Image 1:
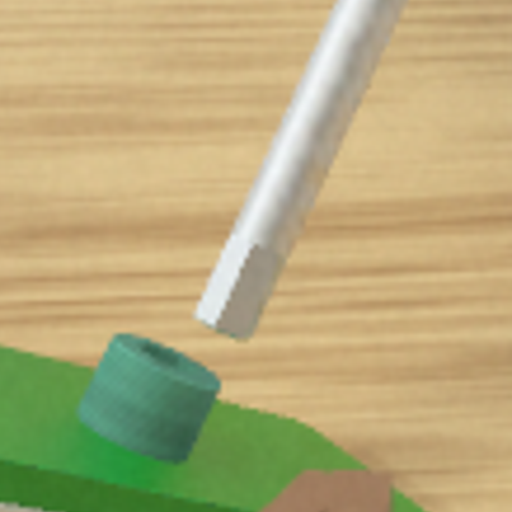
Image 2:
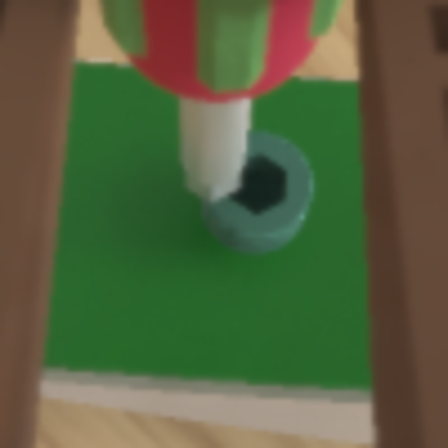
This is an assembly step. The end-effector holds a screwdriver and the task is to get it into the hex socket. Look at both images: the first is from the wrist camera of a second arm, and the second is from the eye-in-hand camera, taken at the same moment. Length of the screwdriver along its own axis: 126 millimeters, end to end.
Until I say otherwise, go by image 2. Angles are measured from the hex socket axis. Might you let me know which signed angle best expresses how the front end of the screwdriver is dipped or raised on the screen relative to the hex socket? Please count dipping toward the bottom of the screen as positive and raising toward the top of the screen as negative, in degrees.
-2.8°

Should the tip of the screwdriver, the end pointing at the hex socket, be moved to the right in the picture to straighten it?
No

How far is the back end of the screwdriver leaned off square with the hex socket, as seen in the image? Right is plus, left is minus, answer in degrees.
-1.8°
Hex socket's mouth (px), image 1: [168, 358]
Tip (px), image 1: [221, 330]
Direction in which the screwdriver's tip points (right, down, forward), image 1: [-0.42, 0.90, 0.08]
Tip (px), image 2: [212, 173]
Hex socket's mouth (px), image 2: [258, 184]
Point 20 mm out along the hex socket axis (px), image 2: [269, 139]
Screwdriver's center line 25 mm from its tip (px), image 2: [213, 126]
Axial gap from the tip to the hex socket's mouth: 0.0043 m
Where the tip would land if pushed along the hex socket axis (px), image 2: [211, 183]
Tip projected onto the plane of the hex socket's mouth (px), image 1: [203, 367]
